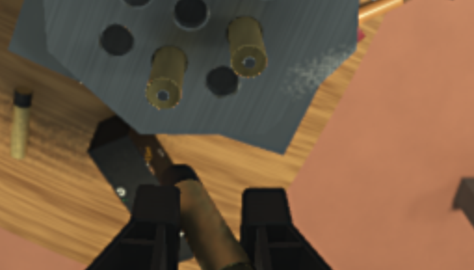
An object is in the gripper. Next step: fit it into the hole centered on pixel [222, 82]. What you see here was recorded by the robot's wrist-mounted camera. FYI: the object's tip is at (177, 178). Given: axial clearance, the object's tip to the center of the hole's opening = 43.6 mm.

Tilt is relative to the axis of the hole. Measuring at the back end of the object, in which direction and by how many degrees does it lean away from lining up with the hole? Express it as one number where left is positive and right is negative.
-19°

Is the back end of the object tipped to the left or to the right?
right

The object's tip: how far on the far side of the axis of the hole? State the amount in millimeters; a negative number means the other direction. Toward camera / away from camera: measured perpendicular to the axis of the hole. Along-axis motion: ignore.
11

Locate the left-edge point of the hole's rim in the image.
(206, 81)

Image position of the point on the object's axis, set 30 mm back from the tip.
(212, 243)

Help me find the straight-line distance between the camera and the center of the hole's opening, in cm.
19.6 cm

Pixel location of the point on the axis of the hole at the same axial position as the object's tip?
(225, 146)

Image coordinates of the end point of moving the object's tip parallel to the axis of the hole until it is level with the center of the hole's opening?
(184, 110)

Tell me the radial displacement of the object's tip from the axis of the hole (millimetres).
17 mm
